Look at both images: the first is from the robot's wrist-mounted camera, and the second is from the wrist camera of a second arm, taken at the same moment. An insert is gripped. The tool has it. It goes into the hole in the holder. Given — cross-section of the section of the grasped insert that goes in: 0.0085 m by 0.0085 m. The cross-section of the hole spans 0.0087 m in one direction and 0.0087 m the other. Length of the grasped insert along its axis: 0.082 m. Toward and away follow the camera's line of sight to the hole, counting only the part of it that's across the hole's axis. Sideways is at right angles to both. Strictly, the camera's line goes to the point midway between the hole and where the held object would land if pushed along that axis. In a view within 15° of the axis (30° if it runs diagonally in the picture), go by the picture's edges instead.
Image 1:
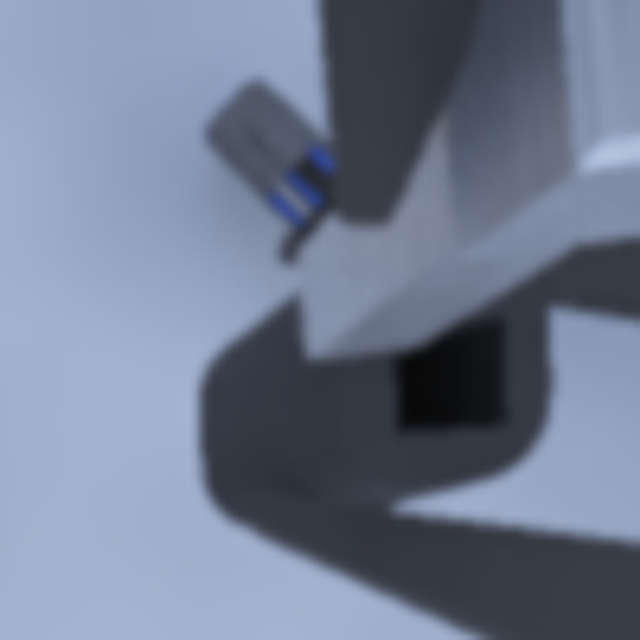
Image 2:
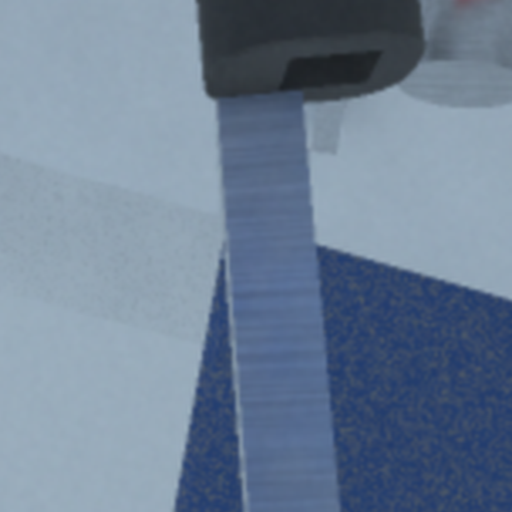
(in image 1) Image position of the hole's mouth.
(450, 374)
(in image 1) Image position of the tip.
(356, 299)
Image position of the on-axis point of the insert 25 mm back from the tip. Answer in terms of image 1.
(425, 242)
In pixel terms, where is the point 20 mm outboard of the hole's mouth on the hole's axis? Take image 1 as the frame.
(525, 340)
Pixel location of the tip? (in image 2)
(256, 107)
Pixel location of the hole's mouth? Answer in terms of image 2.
(329, 71)
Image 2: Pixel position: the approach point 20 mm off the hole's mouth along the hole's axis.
(350, 265)
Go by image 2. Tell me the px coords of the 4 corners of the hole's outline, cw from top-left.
(289, 58), (384, 49), (366, 82), (278, 90)
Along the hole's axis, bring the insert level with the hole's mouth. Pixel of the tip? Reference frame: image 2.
(256, 102)
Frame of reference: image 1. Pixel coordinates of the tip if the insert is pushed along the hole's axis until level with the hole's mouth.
(354, 300)
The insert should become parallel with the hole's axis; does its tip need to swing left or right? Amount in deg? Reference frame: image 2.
1° left
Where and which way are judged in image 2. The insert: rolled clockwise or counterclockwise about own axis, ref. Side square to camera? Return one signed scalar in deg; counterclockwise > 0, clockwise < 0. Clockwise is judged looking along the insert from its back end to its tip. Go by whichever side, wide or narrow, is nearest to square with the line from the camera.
-4
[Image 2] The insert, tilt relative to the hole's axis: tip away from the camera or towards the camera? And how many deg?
2° towards
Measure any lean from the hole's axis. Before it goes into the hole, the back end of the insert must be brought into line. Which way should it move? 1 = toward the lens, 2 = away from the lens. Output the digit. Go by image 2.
1
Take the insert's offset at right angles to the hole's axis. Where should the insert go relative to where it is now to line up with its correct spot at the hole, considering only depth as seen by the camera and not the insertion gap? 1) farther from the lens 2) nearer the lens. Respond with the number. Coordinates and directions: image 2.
2
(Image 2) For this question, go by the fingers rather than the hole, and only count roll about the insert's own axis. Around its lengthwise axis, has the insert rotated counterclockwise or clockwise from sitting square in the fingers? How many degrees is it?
7° counterclockwise
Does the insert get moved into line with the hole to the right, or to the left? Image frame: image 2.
right
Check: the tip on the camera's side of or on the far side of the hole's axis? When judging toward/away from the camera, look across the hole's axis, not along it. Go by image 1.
camera's side
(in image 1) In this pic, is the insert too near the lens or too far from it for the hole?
Too near
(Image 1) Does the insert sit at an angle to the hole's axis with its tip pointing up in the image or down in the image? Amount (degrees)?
1° down
